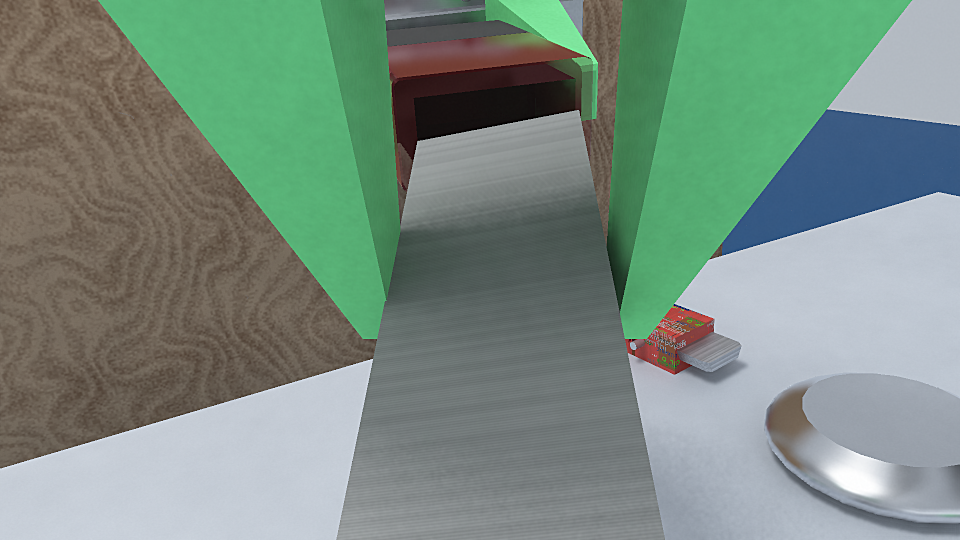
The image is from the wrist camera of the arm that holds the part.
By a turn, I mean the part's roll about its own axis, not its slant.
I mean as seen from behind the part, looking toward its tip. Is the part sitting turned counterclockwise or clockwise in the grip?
Counterclockwise
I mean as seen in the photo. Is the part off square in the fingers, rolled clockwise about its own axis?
No
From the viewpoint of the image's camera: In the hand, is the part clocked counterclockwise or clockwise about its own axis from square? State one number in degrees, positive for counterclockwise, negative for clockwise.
+11.4
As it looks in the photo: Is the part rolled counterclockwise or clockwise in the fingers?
Counterclockwise
